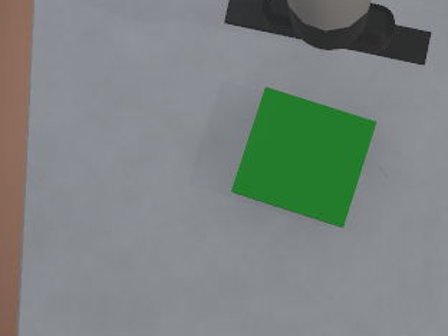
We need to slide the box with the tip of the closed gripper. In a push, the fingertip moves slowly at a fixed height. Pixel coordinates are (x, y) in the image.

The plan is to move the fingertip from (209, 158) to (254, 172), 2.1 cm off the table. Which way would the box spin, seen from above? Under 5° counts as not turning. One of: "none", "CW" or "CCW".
CCW
